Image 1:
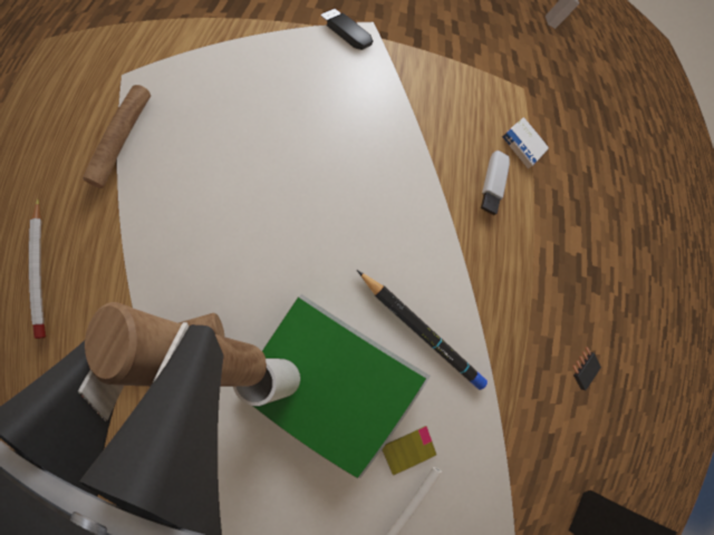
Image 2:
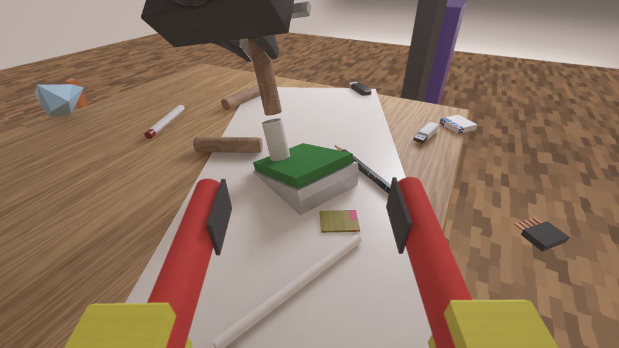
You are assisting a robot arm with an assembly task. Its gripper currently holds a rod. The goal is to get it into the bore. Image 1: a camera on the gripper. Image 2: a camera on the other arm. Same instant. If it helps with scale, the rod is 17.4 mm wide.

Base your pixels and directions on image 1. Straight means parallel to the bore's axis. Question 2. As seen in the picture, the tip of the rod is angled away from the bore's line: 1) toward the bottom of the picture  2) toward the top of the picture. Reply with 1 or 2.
1
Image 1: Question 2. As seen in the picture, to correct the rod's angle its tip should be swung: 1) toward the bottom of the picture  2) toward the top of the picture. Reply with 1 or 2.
2
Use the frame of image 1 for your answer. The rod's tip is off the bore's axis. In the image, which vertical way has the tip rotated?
Down
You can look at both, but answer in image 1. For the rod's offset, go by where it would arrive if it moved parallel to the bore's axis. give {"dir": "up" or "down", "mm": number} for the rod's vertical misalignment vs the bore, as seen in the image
{"dir": "up", "mm": 7}
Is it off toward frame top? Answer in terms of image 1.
Yes
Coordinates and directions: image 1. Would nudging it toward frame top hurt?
Yes
